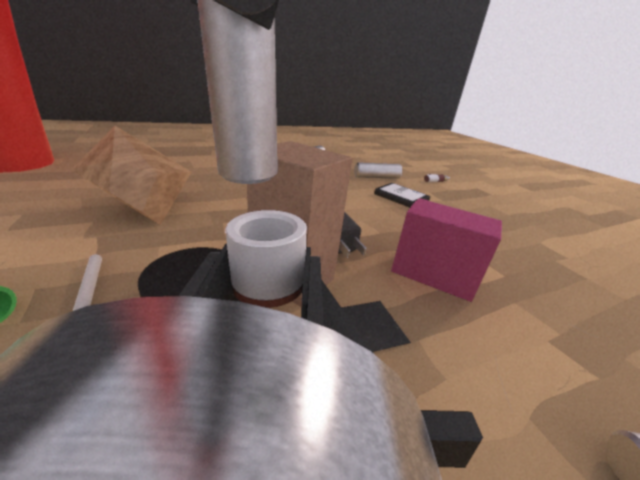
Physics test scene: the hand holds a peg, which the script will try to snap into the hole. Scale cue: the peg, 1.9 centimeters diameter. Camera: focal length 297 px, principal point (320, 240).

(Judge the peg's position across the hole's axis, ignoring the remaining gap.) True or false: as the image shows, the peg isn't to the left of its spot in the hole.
False
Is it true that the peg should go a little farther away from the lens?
No
